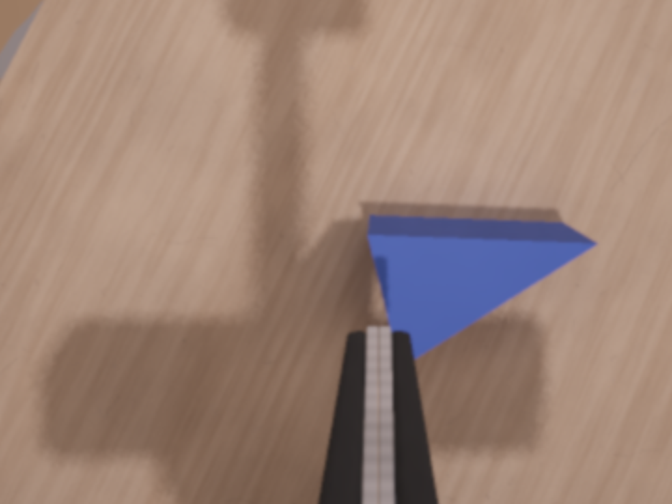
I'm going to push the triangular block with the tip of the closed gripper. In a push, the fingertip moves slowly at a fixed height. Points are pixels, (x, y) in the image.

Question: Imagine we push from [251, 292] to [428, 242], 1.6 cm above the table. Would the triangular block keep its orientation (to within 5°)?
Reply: No.

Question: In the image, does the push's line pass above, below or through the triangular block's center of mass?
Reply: Above it
